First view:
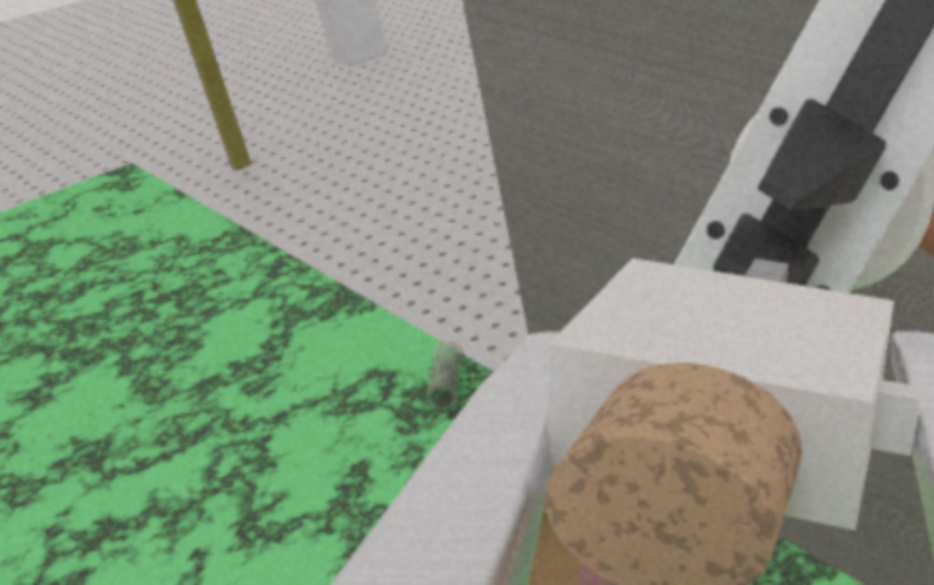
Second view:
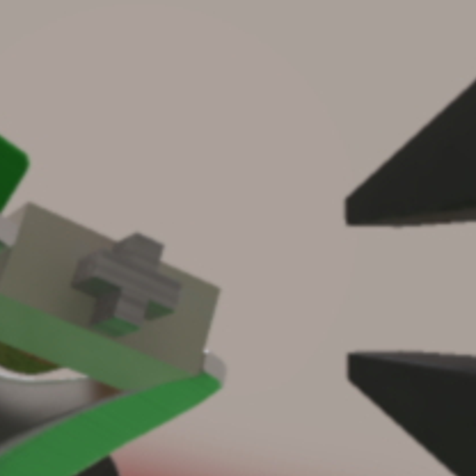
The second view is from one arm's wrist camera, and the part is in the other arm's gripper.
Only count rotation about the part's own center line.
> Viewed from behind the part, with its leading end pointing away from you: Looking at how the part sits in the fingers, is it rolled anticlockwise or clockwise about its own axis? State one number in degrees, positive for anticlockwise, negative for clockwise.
-5

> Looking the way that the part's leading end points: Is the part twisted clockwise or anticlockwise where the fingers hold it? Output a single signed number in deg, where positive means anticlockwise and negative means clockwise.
-5
